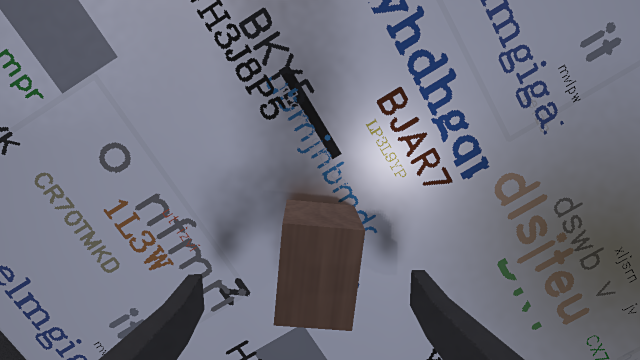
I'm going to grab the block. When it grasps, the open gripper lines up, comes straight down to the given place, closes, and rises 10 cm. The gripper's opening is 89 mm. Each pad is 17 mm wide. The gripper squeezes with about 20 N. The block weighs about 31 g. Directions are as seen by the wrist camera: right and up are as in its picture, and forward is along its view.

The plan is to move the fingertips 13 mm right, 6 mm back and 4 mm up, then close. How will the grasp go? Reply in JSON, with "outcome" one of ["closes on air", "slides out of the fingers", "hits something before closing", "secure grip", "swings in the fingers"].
{"outcome": "secure grip"}
